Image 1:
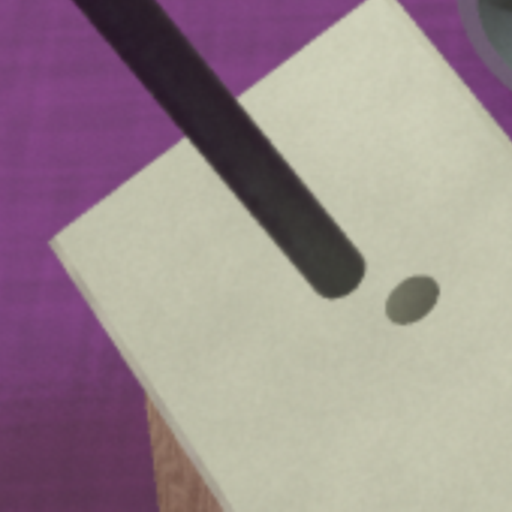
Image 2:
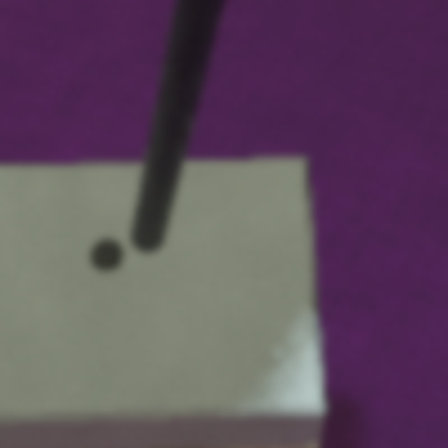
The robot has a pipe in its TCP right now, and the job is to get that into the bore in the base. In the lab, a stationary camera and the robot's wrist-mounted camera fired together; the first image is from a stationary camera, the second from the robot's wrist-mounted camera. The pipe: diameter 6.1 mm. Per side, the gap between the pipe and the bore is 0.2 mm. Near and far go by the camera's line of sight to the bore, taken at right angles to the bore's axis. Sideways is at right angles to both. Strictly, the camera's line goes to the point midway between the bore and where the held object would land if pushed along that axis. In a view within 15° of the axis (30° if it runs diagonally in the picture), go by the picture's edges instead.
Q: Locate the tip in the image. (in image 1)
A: [338, 272]
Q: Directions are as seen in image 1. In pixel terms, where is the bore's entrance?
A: [412, 299]
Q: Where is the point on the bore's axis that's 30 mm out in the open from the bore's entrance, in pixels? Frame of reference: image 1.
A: [283, 133]
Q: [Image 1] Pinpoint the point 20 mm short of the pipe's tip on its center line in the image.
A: [260, 177]
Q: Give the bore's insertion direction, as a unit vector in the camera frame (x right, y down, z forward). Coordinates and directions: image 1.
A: [0.37, 0.65, 0.66]
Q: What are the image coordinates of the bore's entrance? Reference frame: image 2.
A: [107, 255]
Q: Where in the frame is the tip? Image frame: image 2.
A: [147, 236]
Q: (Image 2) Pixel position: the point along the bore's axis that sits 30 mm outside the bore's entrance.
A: [89, 184]
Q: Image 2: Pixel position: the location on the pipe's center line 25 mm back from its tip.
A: [161, 172]
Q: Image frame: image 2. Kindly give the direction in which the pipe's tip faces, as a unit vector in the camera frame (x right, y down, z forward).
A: [-0.15, 0.59, 0.79]
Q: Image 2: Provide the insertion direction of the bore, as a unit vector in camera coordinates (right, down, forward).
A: [0.00, 0.61, 0.80]
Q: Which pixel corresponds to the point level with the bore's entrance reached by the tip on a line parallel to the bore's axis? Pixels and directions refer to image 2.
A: [154, 275]
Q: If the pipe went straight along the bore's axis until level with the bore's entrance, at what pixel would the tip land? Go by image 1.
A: [415, 370]
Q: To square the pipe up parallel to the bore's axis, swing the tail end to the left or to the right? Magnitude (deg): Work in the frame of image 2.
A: 8° left
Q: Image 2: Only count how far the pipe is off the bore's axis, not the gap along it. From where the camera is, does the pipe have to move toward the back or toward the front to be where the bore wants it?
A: back
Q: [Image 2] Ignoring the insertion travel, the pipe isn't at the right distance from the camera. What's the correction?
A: Move it farther from the camera.
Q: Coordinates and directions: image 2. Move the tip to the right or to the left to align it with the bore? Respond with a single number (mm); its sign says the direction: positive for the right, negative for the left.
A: -8
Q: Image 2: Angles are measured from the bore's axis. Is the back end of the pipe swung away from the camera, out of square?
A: No
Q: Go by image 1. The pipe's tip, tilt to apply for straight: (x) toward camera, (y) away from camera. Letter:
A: x
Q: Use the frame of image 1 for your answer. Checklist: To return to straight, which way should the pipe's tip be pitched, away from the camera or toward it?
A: The tip should be pitched 9° toward the camera.
